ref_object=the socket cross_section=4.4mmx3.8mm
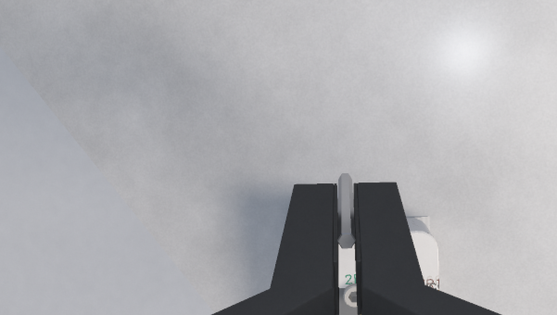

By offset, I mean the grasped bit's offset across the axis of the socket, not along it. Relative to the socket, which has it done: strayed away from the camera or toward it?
toward
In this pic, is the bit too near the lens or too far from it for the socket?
Too near
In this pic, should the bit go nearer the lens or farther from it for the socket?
Farther
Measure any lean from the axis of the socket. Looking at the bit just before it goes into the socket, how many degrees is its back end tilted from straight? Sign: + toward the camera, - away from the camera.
-3°
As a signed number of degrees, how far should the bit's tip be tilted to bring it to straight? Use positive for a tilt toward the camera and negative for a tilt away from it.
-3°
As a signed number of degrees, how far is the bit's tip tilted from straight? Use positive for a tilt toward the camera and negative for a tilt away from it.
+3°
